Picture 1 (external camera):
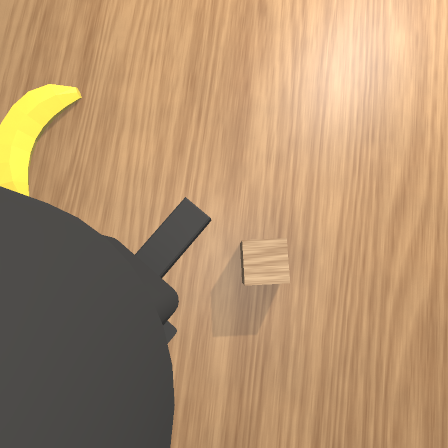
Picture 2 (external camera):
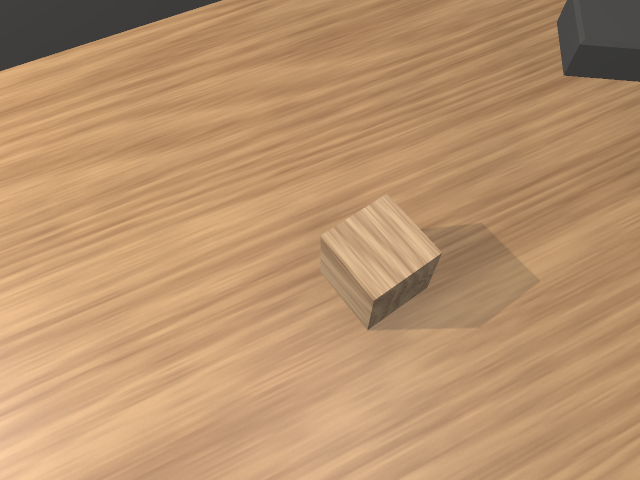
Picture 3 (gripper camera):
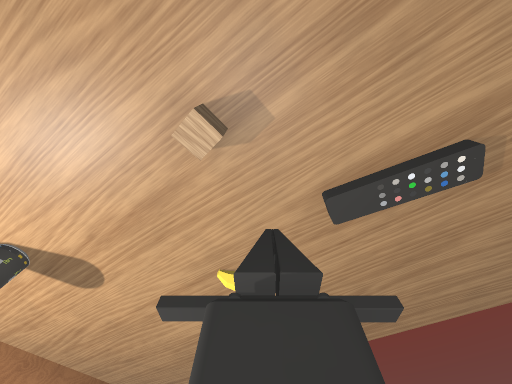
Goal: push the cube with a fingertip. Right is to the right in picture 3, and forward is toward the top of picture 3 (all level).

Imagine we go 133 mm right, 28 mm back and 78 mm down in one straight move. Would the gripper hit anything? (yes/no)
no
